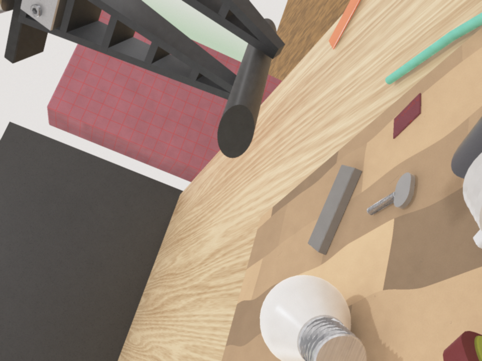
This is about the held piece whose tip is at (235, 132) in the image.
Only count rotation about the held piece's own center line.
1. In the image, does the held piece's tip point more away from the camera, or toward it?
toward
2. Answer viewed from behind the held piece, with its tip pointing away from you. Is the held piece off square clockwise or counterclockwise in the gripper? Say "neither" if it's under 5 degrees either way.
clockwise
